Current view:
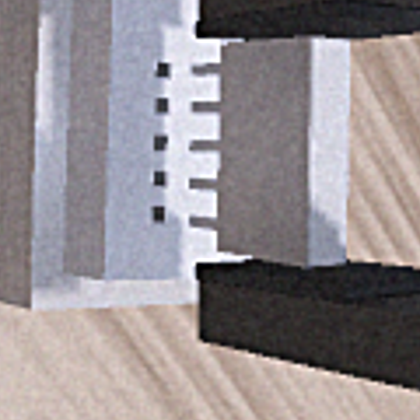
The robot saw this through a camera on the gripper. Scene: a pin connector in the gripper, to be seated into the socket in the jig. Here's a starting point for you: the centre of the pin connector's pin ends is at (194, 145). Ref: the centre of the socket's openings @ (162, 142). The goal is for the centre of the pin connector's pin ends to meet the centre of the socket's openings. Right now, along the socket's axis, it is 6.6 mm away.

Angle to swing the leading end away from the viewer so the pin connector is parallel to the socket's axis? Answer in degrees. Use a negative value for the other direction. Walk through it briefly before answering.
Leading end at (194, 145)
20 mm back along its center line: (286, 150)
If it were straight, that would be at (290, 144)
The difference has a component of 4.2 px toward the viewer
At about 6.3 px/mm, that's 4.2 / 6.3 = 0.7 mm
Its tail end leans asin(0.7 / 20) = 2° that way, so its leading end points away from the viewer
So: -2
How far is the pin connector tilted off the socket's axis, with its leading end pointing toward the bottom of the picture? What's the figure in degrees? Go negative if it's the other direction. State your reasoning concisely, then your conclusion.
Leading end at (194, 145)
20 mm back along its center line: (286, 150)
If it were straight, that would be at (290, 144)
The difference has a component of 5.2 px toward the bottom of the picture
At about 8.26 px/mm, that's 5.2 / 8.26 = 0.6 mm
Its tail end leans asin(0.6 / 20) = 2° that way, so its leading end points toward the top of the picture
So: -2
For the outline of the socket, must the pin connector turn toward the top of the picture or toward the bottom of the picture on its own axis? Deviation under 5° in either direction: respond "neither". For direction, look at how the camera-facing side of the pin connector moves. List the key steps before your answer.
Across its leading end, its midline runs from (193, 226) to (195, 64)
Matched to the socket, that would run from (190, 226) to (198, 65)
So it's rolled about 2° toward the bottom of the picture
So: neither
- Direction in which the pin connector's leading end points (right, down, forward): [-0.55, -0.03, 0.83]
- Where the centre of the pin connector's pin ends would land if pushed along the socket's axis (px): (167, 145)
